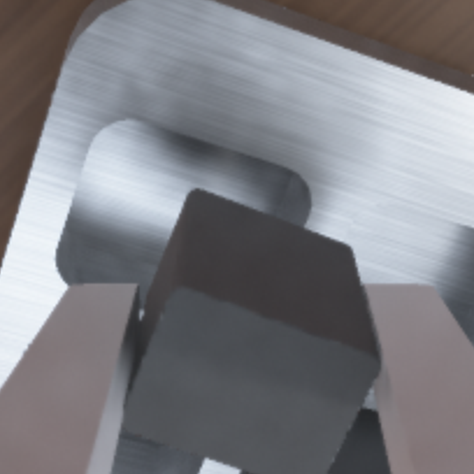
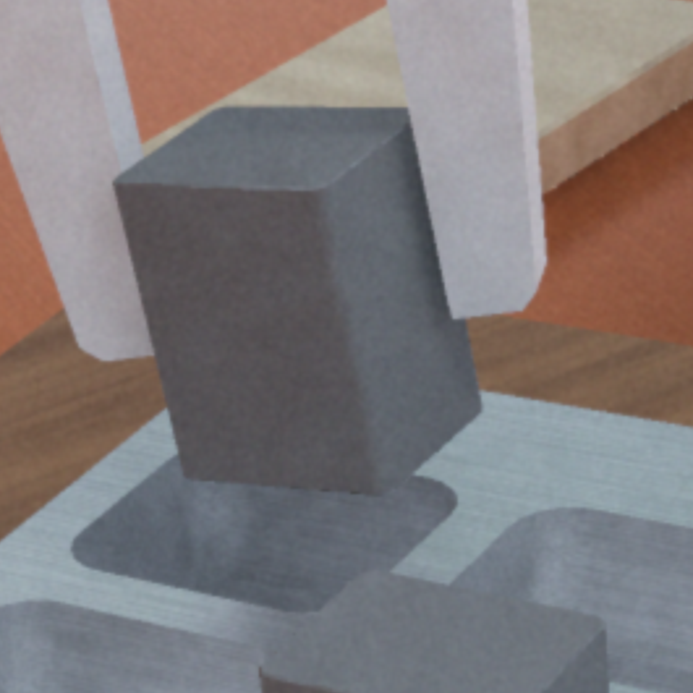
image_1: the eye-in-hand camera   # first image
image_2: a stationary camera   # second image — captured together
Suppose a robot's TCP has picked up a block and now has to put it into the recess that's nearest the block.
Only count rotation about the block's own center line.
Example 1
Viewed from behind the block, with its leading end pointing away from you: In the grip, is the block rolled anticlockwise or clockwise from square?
clockwise
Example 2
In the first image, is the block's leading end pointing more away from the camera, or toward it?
away
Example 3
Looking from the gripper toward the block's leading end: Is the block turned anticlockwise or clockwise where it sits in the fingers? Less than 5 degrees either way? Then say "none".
clockwise
